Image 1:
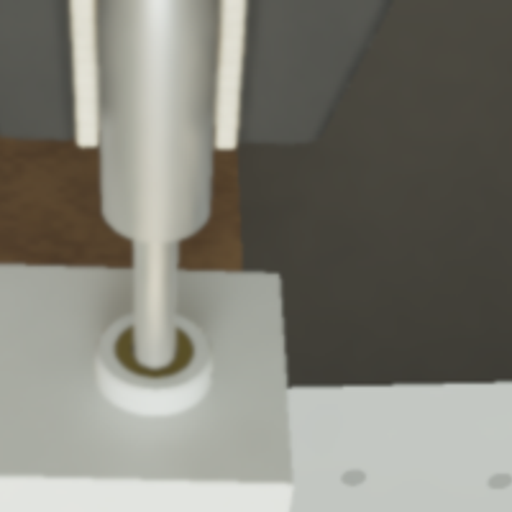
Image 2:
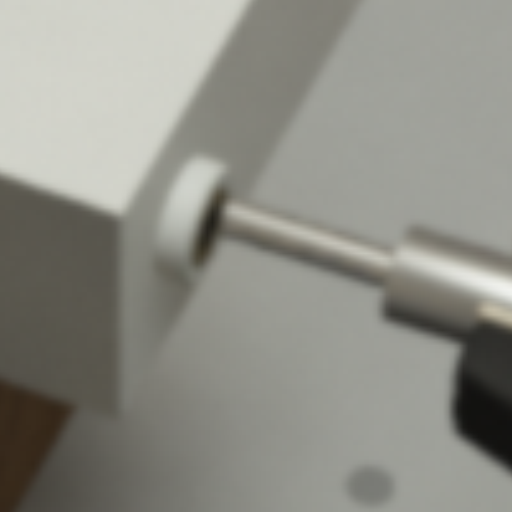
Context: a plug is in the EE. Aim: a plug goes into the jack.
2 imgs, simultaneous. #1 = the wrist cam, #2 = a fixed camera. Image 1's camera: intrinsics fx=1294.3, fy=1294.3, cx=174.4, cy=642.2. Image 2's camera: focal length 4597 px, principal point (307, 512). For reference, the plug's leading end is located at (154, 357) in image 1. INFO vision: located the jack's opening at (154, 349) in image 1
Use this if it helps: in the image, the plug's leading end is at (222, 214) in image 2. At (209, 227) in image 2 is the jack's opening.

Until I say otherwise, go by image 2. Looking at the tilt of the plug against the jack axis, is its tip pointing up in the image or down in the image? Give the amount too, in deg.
down, 1°

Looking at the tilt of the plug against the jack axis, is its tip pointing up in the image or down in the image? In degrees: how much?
down, 1°

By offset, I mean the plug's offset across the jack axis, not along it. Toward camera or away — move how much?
1.9 mm away from the camera.

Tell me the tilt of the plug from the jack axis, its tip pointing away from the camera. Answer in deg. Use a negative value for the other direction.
-1

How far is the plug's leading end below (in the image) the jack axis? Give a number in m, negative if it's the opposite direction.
-0.0015

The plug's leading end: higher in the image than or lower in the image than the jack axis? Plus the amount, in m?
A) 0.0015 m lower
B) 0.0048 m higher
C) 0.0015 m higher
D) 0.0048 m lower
C
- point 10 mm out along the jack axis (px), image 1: (157, 271)
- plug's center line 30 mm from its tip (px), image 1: (157, 82)
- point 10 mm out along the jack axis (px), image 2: (305, 260)
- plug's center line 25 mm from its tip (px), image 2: (468, 294)
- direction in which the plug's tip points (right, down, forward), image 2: [-0.93, -0.31, 0.20]
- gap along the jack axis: 0.0013 m
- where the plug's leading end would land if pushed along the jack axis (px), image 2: (210, 210)
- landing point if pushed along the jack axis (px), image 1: (154, 366)
